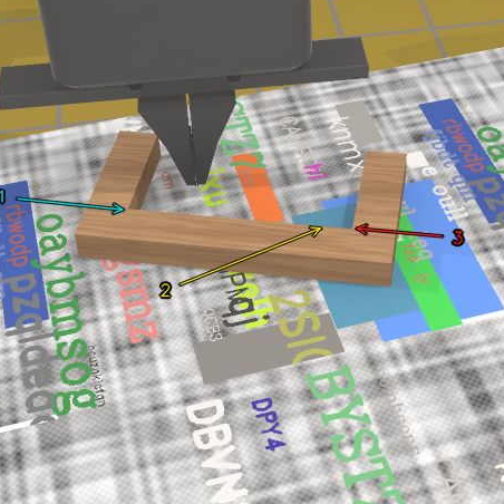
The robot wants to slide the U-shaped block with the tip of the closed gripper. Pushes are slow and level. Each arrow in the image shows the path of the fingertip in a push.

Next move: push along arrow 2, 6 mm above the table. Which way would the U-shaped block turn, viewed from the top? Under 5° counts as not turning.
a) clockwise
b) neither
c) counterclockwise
c
